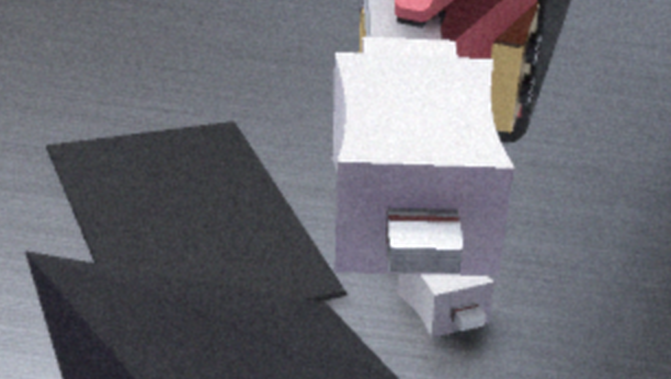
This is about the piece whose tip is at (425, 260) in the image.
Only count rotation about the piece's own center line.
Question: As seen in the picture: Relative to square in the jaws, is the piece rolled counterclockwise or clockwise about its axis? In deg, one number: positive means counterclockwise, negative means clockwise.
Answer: 0
